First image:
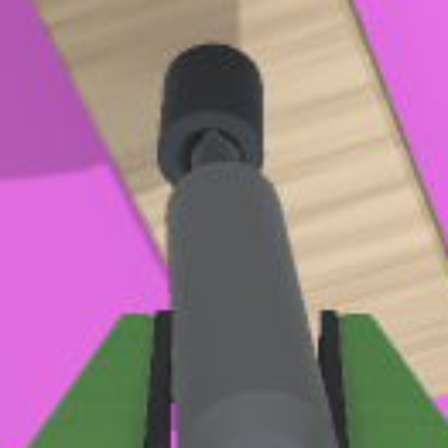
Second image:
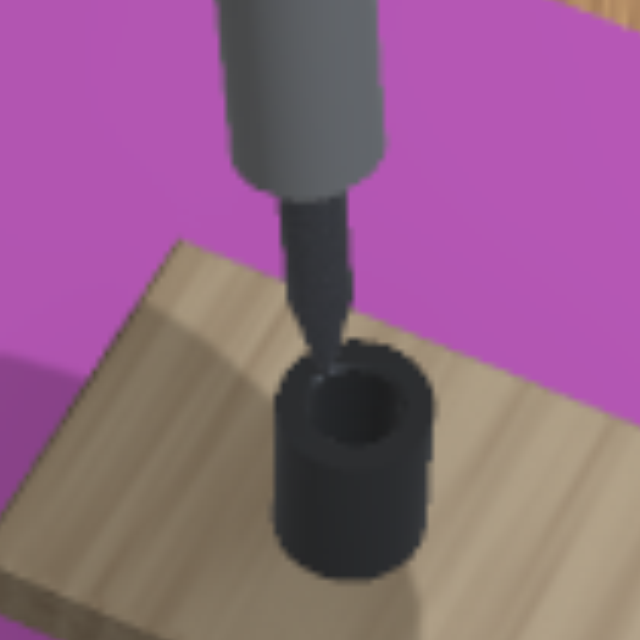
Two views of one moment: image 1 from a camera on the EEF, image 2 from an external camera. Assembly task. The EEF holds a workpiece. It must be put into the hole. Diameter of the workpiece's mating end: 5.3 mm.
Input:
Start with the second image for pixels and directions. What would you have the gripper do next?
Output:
Tilt the workpiece's rear end 5° right and 12° to the near side, pivoting on its tip. Move the workpiece 2.4 mm right and 2.6 mm to the near side. Then slide it straight in.
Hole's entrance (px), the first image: x=210, y=156
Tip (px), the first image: x=211, y=132
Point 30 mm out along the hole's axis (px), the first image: x=203, y=333
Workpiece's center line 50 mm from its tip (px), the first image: x=244, y=362
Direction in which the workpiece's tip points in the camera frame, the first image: [-0.08, -0.30, 0.95]
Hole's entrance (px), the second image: x=355, y=404
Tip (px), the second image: x=326, y=374
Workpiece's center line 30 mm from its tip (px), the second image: x=301, y=65
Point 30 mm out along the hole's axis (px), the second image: x=367, y=155
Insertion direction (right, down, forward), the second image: [0.01, 0.49, 0.87]
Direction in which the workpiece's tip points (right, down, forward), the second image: [0.10, 0.66, 0.75]
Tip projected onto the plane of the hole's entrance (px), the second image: x=326, y=376
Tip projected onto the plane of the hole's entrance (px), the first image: x=211, y=131
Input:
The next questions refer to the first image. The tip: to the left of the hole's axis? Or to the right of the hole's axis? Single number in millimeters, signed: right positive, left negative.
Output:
0.0
